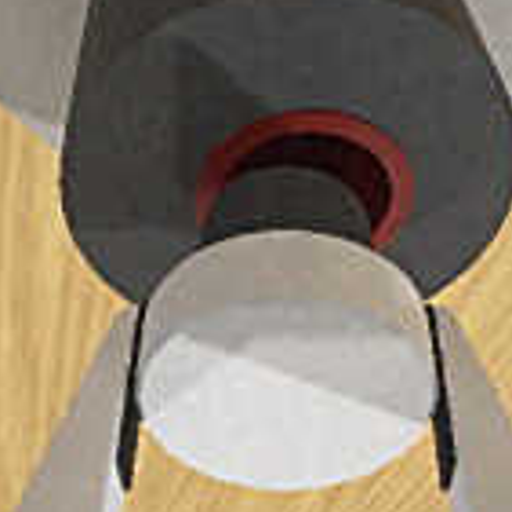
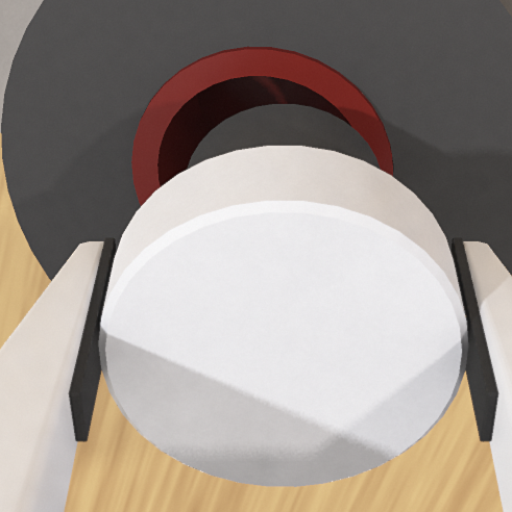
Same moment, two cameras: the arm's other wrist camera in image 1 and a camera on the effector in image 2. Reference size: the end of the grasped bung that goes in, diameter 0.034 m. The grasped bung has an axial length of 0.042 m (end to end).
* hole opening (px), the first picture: [304, 202]
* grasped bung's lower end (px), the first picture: [286, 234]
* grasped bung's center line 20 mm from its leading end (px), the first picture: [286, 309]
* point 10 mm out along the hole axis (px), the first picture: [310, 238]
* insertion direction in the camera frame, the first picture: [-0.09, -0.77, 0.63]
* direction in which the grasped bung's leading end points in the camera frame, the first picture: [0.00, -0.72, 0.70]
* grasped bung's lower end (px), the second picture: [283, 193]
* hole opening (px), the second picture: [261, 175]
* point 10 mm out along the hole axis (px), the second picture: [255, 202]
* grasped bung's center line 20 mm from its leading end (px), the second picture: [283, 265]
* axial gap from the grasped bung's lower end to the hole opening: 7.9 mm
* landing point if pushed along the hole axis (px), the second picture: [287, 172]
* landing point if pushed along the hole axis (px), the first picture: [282, 206]

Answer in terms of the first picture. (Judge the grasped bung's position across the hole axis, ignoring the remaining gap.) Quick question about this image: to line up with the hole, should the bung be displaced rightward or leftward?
It should be displaced rightward.

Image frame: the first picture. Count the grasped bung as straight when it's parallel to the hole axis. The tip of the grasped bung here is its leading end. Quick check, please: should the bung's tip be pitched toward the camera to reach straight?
Yes

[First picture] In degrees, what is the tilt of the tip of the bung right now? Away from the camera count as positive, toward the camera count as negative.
+5°

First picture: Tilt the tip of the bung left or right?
Left

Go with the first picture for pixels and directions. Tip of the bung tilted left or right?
Right

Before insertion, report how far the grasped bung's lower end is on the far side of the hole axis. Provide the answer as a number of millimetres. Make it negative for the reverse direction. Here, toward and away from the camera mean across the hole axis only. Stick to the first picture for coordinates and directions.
0.3

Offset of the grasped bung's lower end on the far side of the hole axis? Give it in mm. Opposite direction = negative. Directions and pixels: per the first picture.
0.3
